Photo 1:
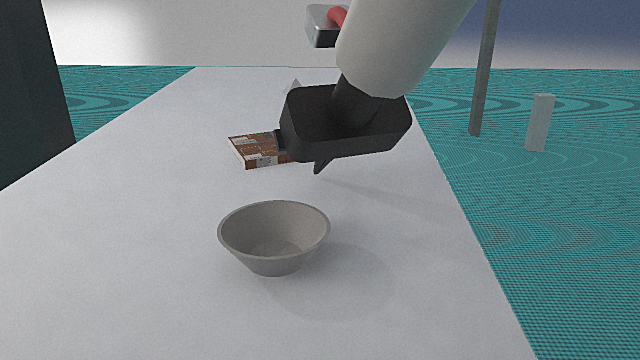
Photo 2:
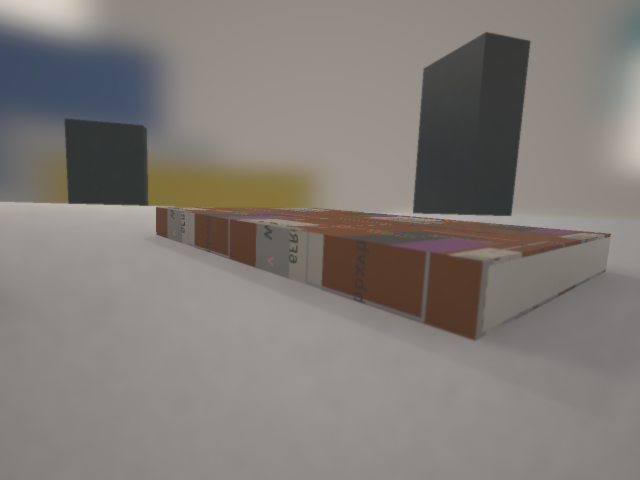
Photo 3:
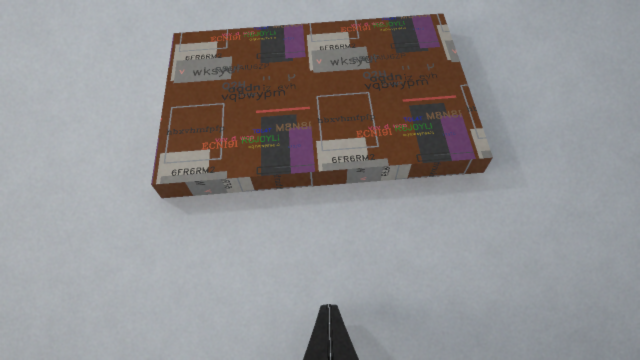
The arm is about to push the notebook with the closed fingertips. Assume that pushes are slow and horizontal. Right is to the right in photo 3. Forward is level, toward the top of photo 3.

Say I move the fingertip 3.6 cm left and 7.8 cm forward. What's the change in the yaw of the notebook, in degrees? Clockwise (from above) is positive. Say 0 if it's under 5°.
13

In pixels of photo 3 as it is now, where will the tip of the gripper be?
(253, 144)

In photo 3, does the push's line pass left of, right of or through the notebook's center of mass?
Left of it

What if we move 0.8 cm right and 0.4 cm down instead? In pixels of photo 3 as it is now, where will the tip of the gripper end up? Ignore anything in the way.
(349, 310)
